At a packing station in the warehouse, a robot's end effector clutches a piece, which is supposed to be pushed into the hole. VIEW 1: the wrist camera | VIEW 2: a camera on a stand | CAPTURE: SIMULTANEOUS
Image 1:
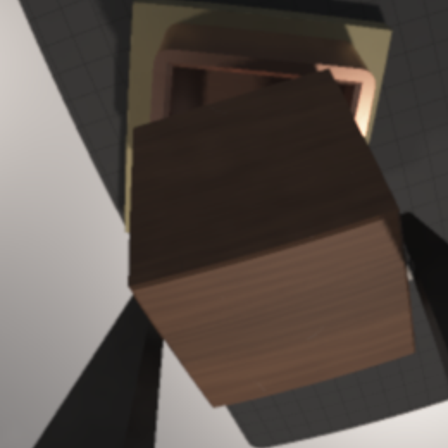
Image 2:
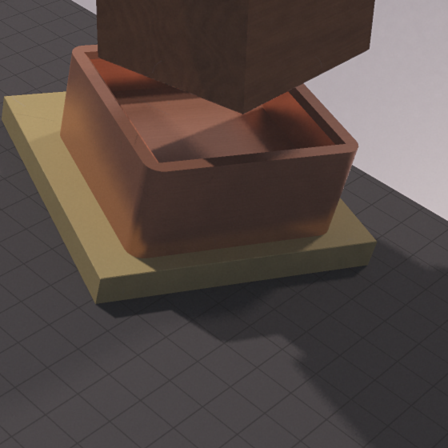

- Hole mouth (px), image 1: (254, 159)
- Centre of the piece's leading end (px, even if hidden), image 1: (256, 171)
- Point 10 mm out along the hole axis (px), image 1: (255, 175)
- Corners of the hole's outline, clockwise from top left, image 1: (172, 67), (356, 86), (325, 238), (162, 224)
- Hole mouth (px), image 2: (209, 96)
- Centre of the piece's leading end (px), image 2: (231, 55)
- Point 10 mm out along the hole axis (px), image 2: (217, 66)
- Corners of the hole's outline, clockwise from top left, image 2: (90, 54), (250, 43), (338, 141), (160, 158)
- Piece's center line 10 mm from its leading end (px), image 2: (233, 21)
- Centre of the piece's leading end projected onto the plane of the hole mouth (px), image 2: (219, 105)
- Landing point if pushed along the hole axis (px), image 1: (254, 145)
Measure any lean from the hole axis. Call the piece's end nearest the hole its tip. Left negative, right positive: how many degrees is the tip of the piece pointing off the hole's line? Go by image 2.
11°
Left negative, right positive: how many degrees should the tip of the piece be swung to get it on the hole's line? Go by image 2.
-11°
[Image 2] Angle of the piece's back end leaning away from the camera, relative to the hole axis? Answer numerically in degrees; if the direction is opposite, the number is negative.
+4
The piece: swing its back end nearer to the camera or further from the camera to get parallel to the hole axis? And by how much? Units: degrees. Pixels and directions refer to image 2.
4° nearer
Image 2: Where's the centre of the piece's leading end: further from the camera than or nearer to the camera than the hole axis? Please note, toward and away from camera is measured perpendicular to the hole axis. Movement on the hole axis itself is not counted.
Nearer
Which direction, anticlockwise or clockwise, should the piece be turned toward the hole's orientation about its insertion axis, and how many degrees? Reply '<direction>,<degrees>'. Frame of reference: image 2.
clockwise,23
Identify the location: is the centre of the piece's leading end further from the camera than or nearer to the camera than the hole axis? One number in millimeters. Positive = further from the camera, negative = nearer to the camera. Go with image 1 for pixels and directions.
-5.0
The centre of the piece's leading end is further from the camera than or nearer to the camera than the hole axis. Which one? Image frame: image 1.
Nearer
